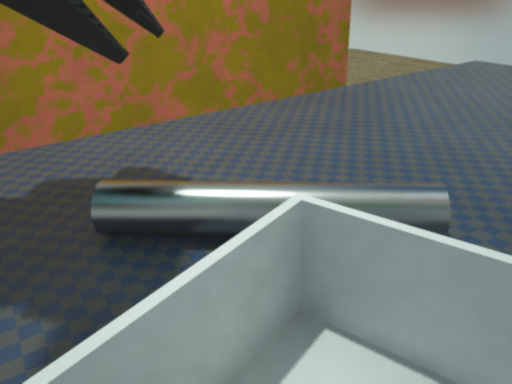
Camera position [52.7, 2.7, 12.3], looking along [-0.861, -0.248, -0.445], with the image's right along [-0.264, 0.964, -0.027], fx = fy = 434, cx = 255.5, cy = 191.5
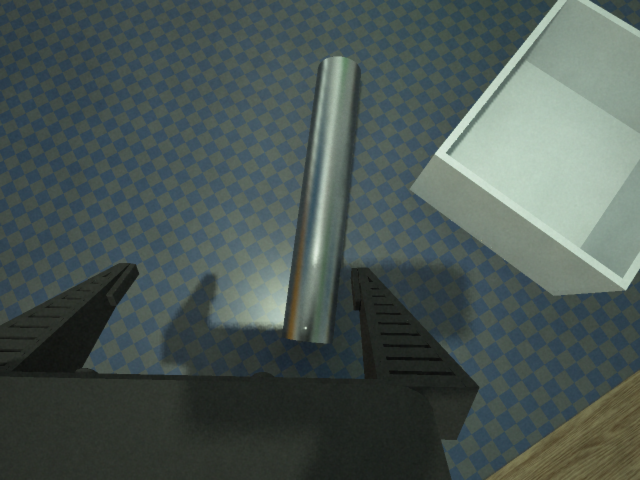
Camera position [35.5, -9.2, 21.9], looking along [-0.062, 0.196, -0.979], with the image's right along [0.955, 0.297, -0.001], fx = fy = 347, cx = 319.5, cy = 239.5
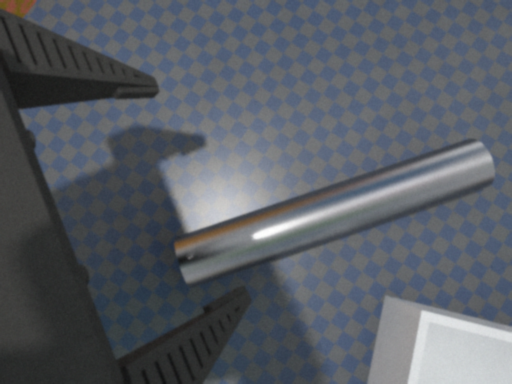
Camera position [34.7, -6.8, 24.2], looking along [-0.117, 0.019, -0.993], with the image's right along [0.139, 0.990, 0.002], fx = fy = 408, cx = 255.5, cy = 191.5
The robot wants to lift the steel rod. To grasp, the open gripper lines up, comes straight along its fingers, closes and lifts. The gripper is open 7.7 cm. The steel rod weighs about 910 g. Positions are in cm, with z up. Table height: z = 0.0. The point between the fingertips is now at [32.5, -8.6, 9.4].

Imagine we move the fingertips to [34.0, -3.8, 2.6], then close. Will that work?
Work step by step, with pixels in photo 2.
Open fingertips: [256, 211] and [390, 214]
Their height above the table: 2.6 cm
Way in: clear.
The fingers overlap it by 0.7 cm from their tips.
They meet a corner or a slope.
That's too steep for friction to hold.
Answer: No

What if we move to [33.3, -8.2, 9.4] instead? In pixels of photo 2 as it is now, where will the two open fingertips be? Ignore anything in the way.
[163, 264] and [375, 268]

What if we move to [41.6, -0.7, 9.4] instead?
[434, 146] and [632, 149]

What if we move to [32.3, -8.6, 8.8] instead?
[141, 269] and [345, 273]

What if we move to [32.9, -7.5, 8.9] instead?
[168, 246] and [369, 250]

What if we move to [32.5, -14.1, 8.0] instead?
[98, 415] and [305, 420]

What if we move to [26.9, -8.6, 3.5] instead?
[98, 251] and [241, 254]

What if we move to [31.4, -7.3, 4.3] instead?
[179, 249] and [328, 252]

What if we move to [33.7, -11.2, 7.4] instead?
[165, 346] and [357, 350]
